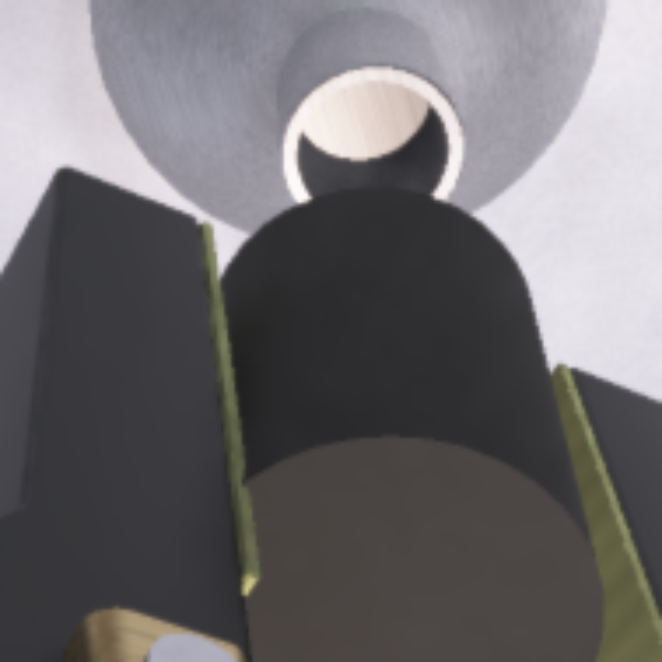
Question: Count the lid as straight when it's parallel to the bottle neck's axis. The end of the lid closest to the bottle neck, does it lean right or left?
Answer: It leans right.
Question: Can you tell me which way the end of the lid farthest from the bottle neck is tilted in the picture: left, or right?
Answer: Left
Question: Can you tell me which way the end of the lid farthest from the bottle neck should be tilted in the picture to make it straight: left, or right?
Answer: Right
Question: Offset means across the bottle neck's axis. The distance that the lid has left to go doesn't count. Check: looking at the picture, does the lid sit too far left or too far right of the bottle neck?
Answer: Too far left
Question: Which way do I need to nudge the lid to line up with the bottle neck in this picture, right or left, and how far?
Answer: Right, 2.2 mm
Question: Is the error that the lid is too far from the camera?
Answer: Yes
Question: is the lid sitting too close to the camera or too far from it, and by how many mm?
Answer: too far from the camera, 2.4 mm
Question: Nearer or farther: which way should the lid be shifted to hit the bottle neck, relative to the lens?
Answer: Nearer
